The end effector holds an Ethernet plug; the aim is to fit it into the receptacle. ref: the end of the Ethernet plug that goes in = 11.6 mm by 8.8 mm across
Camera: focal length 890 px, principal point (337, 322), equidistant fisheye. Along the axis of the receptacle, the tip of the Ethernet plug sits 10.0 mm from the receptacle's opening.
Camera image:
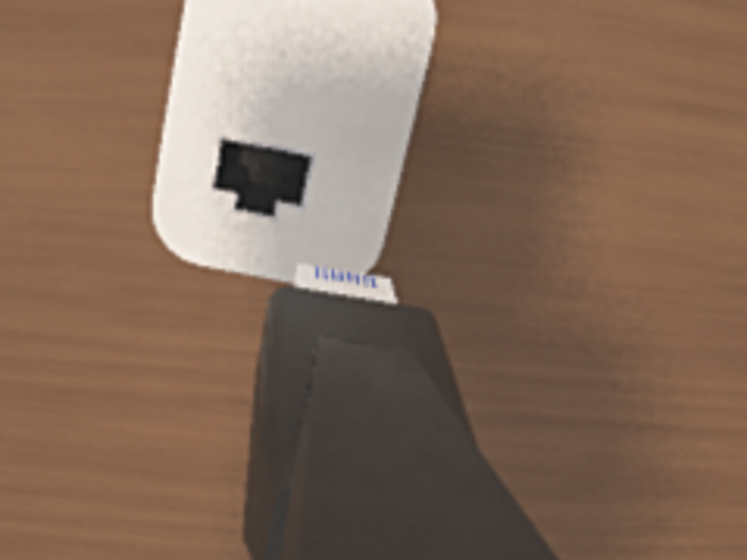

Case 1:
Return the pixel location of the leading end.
(339, 294)
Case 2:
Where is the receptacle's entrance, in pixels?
(261, 172)
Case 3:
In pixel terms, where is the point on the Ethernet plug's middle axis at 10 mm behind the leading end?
(342, 328)
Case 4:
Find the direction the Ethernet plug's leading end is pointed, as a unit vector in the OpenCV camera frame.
[-0.04, -0.43, 0.90]
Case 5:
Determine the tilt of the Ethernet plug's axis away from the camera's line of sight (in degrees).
23.6°
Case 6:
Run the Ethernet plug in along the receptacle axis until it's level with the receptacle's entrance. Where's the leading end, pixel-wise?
(339, 265)
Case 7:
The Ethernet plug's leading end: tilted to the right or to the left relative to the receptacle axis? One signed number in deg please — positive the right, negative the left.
-2.5
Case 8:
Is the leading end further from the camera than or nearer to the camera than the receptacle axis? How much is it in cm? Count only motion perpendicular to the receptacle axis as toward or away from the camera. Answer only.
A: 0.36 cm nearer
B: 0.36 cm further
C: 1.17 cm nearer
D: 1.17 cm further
D
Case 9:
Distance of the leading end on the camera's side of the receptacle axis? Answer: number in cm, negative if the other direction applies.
-1.17
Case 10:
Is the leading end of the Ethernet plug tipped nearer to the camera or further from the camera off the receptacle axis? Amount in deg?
Nearer, 0.6°
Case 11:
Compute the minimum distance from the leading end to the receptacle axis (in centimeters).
1.66 cm
